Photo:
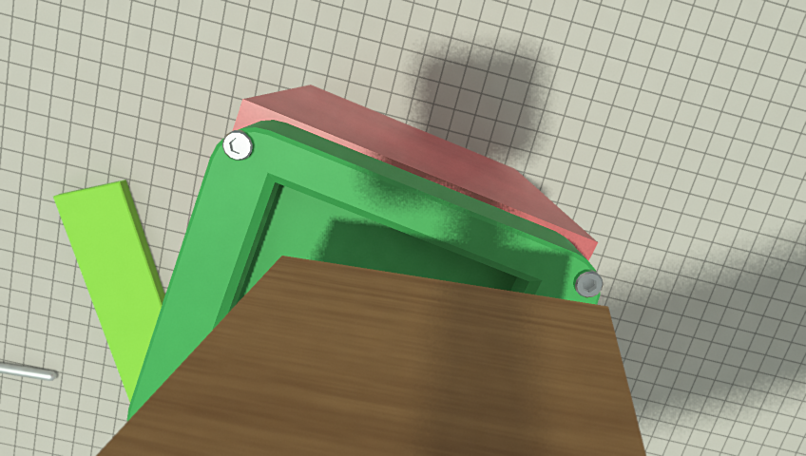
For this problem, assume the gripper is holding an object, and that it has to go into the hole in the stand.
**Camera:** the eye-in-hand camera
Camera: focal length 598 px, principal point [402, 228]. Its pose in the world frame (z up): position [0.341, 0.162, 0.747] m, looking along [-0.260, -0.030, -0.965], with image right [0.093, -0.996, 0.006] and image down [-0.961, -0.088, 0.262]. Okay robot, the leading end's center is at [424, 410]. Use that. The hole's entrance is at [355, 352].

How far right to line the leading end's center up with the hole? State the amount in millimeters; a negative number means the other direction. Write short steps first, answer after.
Leading end at [424, 410], hole at [355, 352]
Gap along the axis ≈ 31.8 mm
Pushed straight in, it lands at [419, 339]
Its miss has a component of 63.1 px right
Scale that way ≈ 4.01 px/mm
Offset = 63.1 / 4.01 = 15.7 mm
=> -15.7
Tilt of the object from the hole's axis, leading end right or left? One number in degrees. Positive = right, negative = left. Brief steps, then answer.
Leading end at [424, 410]
10 mm back along its center line: [415, 445]
If it were straight, that would be at [426, 441]
The difference has a component of 10.5 px left
At about 5.51 px/mm, that's 10.5 / 5.51 = 1.9 mm
Its back end leans asin(1.9 / 10) = 11° that way, so its leading end points right
=> +11
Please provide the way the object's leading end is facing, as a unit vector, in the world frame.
[0.13, -0.19, -0.97]
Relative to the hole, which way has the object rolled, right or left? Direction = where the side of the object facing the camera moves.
left
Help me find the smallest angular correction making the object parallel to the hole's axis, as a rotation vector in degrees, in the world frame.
[11, 7, 0]
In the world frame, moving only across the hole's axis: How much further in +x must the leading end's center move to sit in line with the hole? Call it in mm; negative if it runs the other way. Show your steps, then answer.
Move right ≈ -15.7 mm, along [0.05, -1.00, 0.00]
Move away from the camera ≈ 4.5 mm, along [-1.00, -0.05, 0.00]
x: -15.7 × 0.05 + 4.5 × -1.0 = -5.3 mm
=> -5.3
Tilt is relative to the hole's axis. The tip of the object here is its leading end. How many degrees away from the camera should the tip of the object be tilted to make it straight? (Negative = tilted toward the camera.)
7°
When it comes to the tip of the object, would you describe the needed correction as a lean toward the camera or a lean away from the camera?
Away
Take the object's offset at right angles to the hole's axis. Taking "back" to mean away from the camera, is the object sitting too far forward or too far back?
too far forward
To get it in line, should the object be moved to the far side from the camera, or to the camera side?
To the far side from the camera, 4.5 mm.
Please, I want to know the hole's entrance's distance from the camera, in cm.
15.3 cm
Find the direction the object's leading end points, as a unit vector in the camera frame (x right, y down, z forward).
[0.19, -0.36, 0.91]
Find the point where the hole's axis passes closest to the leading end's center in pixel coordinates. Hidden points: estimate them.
[344, 427]
